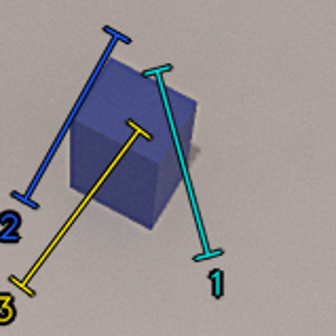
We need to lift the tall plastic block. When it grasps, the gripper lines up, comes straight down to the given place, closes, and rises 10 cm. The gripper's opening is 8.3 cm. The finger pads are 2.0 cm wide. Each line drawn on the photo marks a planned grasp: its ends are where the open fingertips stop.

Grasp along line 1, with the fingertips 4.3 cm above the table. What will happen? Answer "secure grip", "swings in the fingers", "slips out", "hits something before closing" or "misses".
slips out
